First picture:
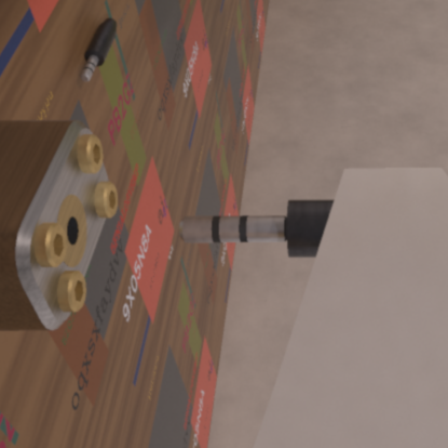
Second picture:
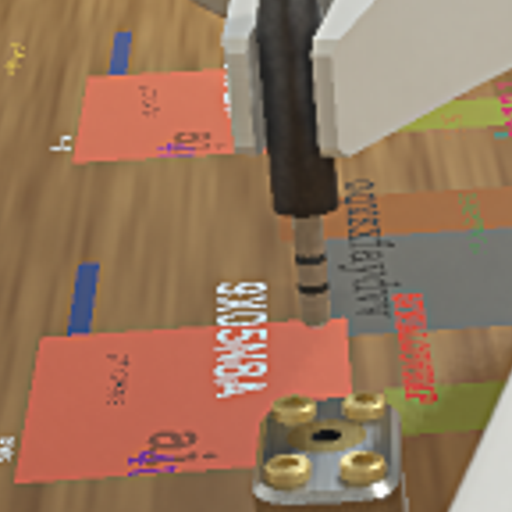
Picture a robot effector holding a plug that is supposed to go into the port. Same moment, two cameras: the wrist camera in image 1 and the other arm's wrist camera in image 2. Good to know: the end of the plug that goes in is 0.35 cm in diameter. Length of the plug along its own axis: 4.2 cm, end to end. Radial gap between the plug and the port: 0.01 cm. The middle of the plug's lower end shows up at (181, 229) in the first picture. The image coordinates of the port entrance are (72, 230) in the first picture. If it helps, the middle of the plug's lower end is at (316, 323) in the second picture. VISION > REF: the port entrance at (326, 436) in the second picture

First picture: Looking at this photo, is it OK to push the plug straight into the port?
Yes. It's lined up and straight, so slide it straight in.
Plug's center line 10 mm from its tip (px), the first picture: (258, 229)
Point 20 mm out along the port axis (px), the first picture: (227, 229)
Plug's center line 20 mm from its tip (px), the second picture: (301, 154)
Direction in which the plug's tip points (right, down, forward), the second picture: [0.02, 0.86, 0.51]
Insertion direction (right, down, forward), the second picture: [0.02, 0.86, 0.51]
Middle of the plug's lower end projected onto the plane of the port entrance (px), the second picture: (326, 436)
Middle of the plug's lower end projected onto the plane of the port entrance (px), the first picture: (72, 230)
